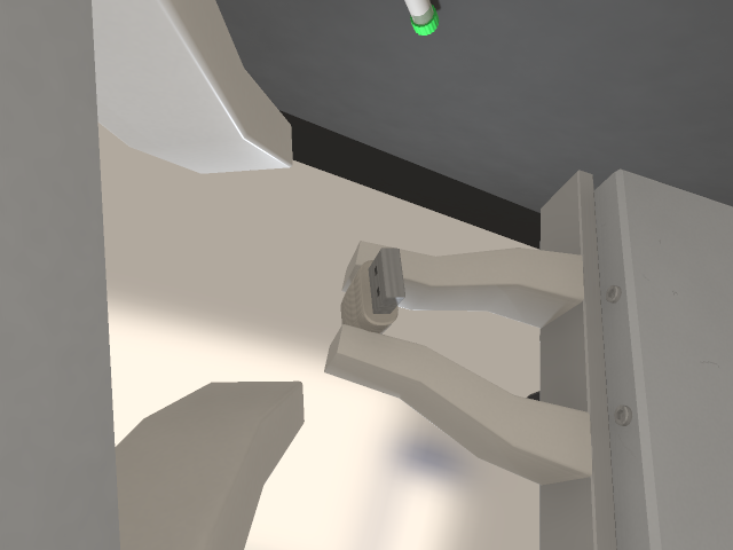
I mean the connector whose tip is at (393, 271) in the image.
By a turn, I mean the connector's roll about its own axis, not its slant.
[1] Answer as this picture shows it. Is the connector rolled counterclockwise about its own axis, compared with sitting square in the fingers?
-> yes

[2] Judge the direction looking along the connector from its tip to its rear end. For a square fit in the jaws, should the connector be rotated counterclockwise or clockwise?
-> clockwise
